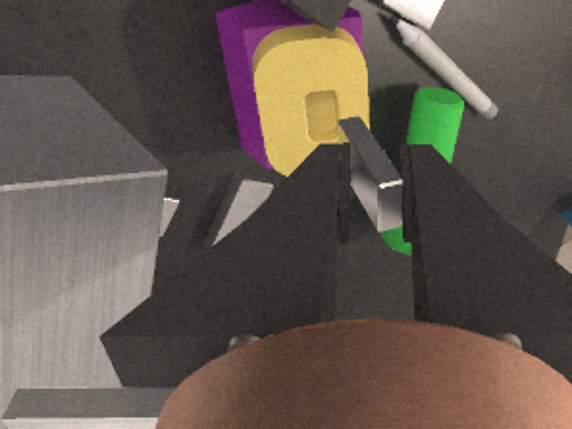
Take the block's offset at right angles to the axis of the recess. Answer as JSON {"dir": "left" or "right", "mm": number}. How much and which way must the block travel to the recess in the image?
{"dir": "left", "mm": 5}
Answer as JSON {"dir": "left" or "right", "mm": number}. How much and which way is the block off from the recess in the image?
{"dir": "right", "mm": 5}
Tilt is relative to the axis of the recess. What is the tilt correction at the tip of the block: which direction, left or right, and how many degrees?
Right, 8.4°
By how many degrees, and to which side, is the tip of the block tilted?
8.4° to the left
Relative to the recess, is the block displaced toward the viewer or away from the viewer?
Toward the viewer
